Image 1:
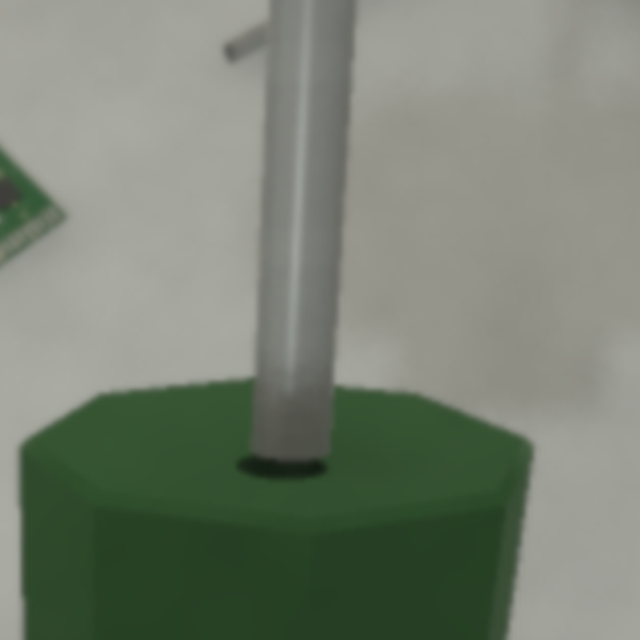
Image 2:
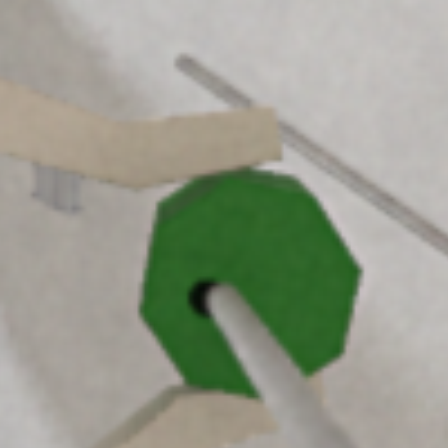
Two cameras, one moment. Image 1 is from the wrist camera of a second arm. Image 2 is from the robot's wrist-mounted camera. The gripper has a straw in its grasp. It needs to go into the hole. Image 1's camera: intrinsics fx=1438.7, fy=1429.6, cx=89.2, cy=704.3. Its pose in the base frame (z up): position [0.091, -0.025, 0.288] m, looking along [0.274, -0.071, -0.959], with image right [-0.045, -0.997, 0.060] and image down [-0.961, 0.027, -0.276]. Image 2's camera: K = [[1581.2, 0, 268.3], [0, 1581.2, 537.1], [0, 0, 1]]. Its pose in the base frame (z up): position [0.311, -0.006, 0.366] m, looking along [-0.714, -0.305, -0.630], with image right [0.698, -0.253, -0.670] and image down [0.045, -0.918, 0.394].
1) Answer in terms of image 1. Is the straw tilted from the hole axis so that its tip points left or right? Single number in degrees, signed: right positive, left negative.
1
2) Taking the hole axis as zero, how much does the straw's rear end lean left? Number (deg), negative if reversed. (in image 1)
1
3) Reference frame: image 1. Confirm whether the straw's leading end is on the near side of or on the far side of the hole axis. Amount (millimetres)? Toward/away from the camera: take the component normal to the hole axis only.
3 mm to the far side
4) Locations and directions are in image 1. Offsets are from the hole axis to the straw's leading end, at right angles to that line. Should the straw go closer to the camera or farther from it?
Closer
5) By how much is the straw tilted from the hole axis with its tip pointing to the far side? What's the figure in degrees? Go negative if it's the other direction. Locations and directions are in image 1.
-3
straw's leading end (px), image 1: (290, 450)
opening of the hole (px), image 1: (281, 466)
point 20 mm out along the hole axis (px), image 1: (302, 128)
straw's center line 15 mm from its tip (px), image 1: (302, 207)
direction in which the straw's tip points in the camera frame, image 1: [0.01, 0.92, 0.39]
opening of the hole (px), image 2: (206, 298)
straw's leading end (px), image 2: (223, 300)
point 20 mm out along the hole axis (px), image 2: (210, 319)
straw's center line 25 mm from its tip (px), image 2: (240, 324)
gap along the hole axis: 0 mm
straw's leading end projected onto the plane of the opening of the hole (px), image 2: (223, 300)
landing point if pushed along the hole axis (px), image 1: (290, 455)
